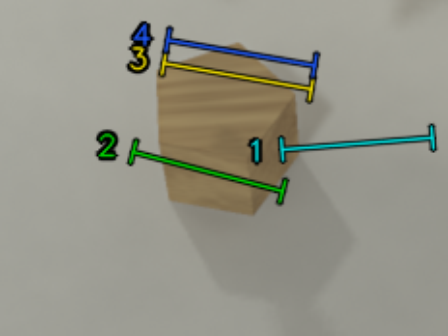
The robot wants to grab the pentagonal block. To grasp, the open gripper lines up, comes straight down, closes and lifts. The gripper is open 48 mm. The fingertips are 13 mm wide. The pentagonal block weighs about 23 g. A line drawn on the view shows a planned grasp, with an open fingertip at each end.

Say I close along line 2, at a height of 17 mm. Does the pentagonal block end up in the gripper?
Yes.
